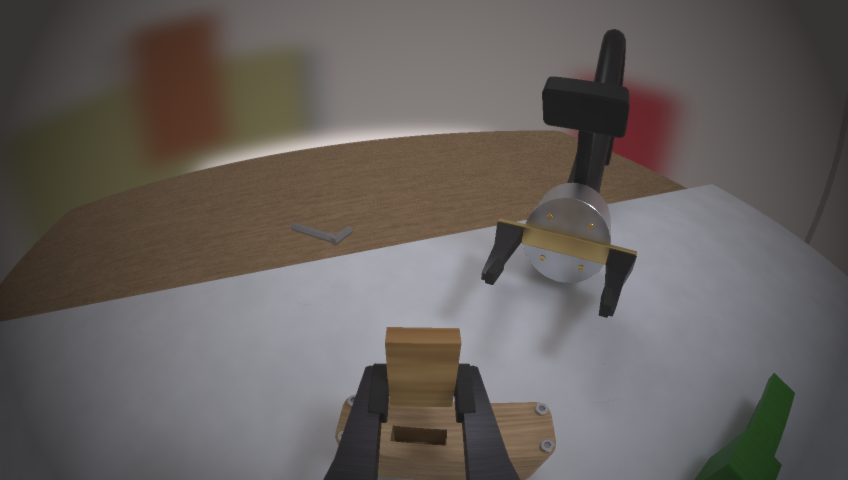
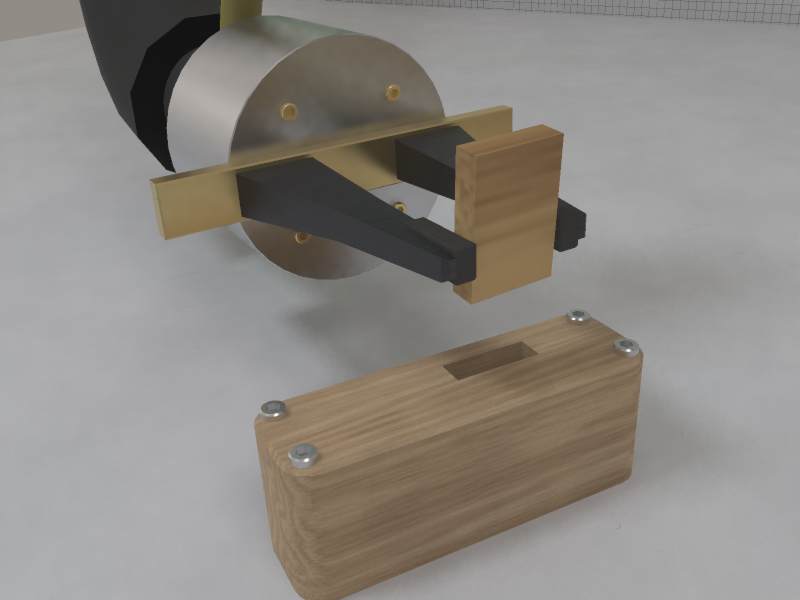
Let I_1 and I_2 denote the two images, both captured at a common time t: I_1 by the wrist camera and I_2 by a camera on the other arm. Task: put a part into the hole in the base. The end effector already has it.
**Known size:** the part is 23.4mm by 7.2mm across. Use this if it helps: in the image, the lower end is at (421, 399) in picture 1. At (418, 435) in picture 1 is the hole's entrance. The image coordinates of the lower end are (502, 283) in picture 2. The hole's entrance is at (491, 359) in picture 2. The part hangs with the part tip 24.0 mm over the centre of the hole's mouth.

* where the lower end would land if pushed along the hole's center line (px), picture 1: (421, 424)
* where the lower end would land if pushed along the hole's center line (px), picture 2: (501, 370)
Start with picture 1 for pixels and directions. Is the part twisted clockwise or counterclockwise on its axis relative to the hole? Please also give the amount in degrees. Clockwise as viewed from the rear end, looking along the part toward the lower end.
counterclockwise, 5 degrees
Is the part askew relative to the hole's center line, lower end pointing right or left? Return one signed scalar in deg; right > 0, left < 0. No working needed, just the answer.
-1
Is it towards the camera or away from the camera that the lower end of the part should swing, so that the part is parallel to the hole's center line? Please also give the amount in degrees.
away, 5 degrees
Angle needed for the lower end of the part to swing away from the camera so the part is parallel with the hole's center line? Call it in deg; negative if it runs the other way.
5
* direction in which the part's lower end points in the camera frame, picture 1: [-0.02, 0.89, 0.45]
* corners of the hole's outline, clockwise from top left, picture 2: (441, 365), (521, 341), (539, 354), (457, 380)
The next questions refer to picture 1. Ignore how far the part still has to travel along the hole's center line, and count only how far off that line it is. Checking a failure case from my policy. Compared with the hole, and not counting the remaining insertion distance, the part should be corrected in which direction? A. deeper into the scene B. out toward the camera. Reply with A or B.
B
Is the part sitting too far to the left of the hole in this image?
No
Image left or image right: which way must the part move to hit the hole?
Image left
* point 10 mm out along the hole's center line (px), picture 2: (491, 325)
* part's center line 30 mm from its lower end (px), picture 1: (422, 347)
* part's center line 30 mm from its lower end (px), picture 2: (509, 163)
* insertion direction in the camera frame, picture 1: [-0.01, 0.85, 0.53]
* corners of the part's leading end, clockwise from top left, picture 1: (391, 391), (450, 392), (452, 406), (390, 406)
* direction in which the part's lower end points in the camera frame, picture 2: [0.02, 0.85, 0.52]
